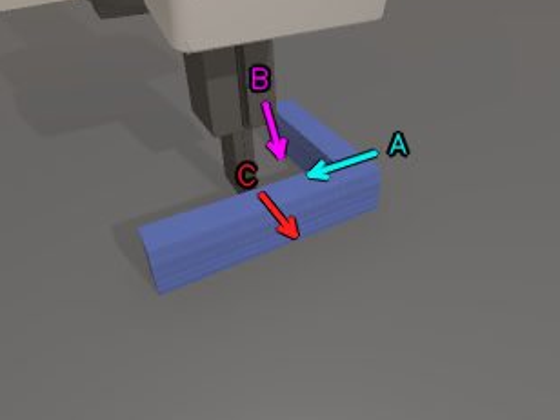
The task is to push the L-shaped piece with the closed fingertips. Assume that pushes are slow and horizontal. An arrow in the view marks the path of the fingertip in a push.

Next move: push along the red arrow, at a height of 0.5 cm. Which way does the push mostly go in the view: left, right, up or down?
down

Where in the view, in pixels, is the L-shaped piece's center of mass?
(289, 183)

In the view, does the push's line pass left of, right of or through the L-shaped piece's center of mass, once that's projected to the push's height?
Left of it

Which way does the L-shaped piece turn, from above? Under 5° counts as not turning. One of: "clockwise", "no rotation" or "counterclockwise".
counterclockwise
